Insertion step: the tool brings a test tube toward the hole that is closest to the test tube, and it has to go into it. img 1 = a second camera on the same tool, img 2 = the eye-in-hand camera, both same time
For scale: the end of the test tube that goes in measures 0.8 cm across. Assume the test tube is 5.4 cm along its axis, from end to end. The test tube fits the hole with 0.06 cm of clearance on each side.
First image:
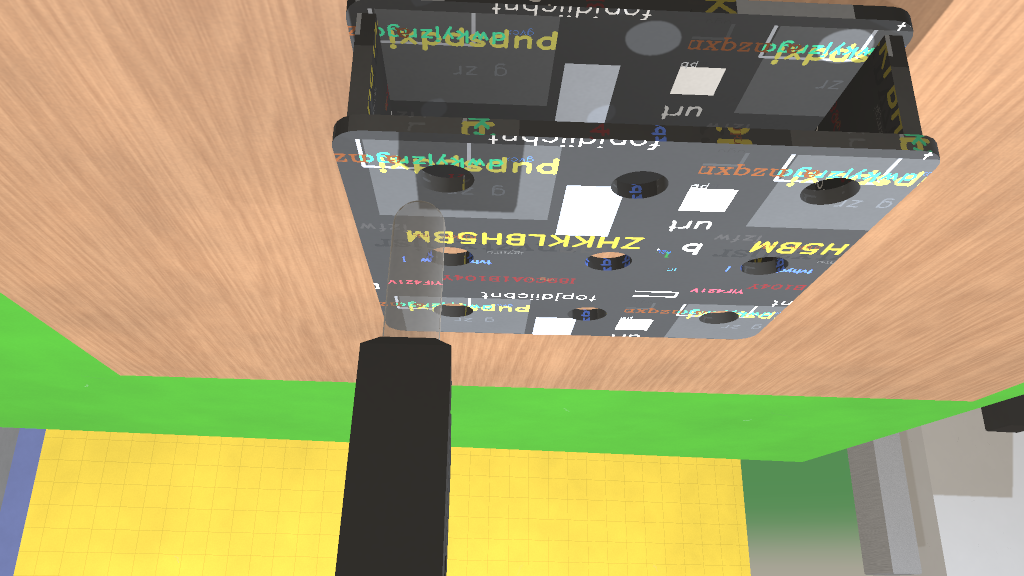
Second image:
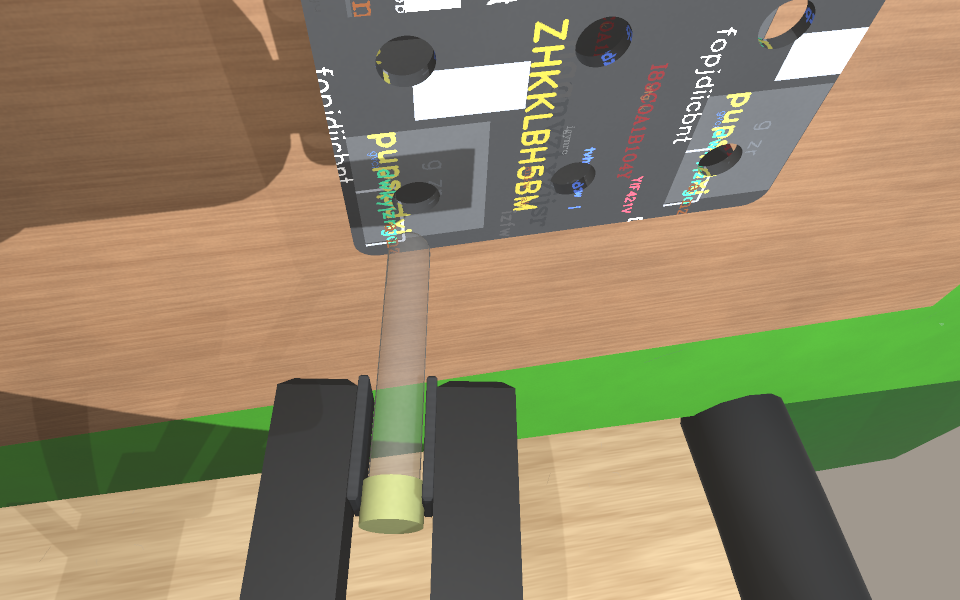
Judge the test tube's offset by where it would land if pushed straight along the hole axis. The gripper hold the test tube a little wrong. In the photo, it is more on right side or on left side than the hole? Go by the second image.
Left side
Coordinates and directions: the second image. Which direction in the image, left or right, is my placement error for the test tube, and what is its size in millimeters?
Left, 2.4 mm
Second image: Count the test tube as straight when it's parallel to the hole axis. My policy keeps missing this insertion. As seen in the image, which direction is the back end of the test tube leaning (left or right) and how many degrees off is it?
Left, 10.8 degrees
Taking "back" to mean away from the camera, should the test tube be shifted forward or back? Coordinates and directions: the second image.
forward
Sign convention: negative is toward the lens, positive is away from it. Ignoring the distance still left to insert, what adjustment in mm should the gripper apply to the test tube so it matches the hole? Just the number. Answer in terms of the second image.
-3.4
